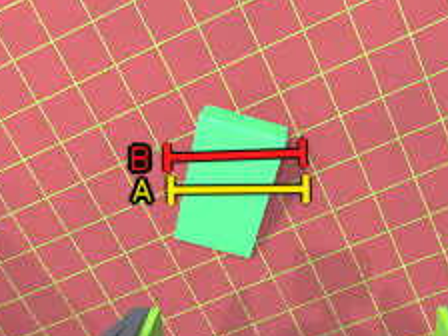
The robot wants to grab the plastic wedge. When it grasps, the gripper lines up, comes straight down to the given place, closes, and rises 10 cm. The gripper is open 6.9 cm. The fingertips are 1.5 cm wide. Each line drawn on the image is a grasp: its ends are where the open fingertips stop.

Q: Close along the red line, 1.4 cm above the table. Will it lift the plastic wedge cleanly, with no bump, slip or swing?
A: Yes.
